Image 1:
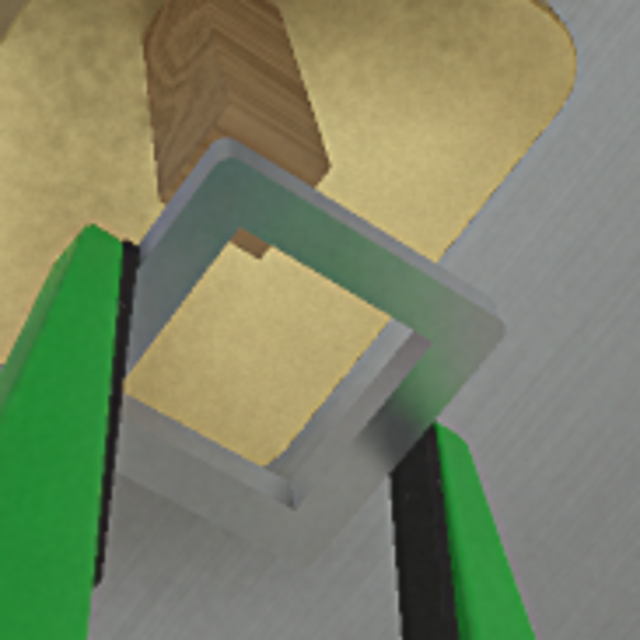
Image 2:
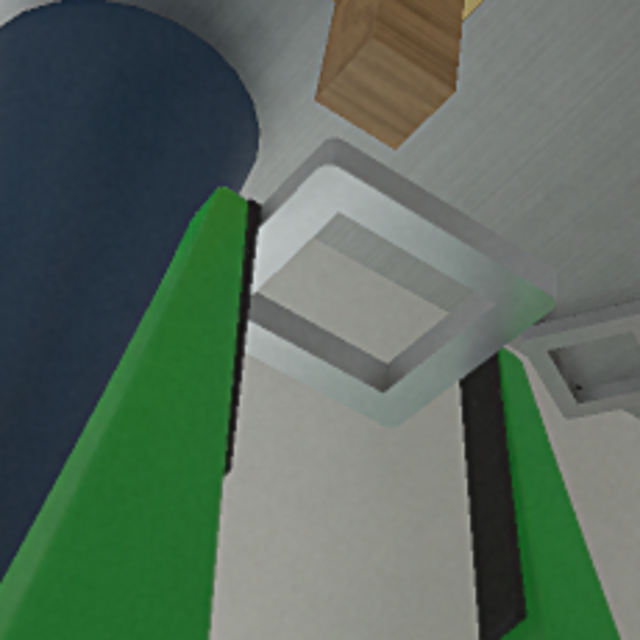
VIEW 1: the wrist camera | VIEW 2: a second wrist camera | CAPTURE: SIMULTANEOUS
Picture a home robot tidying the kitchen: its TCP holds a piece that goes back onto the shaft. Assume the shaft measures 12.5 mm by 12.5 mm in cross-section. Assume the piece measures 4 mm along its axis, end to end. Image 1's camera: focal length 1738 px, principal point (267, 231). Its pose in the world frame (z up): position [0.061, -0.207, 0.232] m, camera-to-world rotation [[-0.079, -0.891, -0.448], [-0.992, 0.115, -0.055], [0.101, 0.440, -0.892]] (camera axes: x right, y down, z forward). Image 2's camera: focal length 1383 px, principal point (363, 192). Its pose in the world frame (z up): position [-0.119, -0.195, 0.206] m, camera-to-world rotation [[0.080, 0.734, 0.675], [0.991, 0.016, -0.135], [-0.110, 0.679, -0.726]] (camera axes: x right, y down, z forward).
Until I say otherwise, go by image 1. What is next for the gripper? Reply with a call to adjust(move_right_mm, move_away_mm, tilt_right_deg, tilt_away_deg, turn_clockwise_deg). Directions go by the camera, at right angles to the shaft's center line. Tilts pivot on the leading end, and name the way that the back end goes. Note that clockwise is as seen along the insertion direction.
adjust(1.4, -0.6, 0, 0, 0)
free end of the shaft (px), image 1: (245, 184)
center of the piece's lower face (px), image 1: (263, 349)
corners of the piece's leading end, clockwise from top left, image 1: (221, 129), (501, 302), (301, 542), (25, 396)
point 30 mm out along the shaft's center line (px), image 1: (277, 330)
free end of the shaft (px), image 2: (384, 96)
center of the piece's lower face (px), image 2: (367, 278)
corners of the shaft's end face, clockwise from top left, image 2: (372, 37), (455, 91), (395, 150), (314, 100)
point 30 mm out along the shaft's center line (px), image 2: (356, 271)
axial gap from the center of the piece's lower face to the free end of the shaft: 31.6 mm
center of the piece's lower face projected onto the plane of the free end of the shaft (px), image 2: (395, 91)
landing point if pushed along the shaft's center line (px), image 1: (232, 192)

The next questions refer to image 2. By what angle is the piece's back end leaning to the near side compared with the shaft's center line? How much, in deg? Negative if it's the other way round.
0
